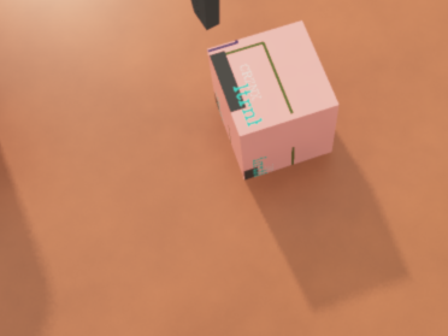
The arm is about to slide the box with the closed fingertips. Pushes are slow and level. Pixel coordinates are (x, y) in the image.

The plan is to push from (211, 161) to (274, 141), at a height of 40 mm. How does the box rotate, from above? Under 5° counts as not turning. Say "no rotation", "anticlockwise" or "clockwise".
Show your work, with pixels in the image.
In the image, it goes mostly right.
The center of mass is at (272, 102). Projected to the push's height, it's at (272, 96).
The push's line passes below the center of mass.
Pushing right, below the center of mass, turns it counterclockwise.
Answer: anticlockwise
